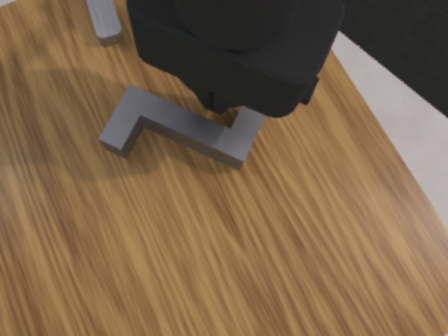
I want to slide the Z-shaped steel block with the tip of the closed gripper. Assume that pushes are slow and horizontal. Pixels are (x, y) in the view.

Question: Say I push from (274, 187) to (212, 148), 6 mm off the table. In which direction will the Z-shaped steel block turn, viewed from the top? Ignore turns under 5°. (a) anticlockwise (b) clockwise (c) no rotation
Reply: c
